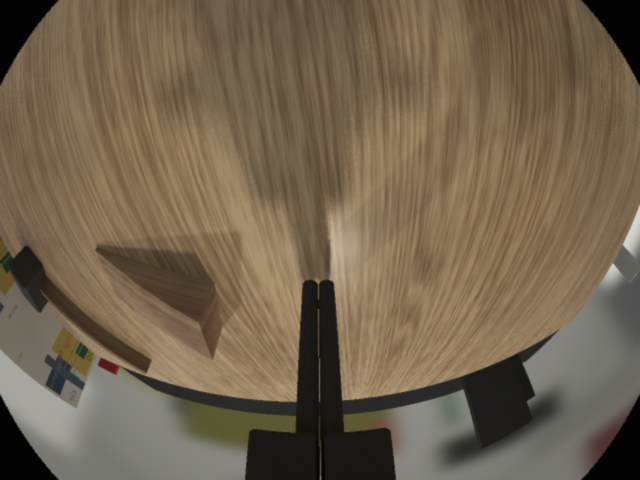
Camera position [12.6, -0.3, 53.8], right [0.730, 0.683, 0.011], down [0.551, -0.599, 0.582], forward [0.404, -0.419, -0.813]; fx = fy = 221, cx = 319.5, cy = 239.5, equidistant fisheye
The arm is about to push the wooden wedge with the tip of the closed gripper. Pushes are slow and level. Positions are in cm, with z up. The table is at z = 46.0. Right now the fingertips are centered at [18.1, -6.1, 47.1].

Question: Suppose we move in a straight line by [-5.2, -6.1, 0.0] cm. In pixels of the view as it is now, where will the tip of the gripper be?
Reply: [178, 298]

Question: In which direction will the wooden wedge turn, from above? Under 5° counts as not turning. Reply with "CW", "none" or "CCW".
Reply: CCW

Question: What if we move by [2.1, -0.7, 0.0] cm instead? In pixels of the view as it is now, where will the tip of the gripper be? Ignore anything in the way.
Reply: [339, 318]

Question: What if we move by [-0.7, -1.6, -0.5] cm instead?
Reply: [286, 296]
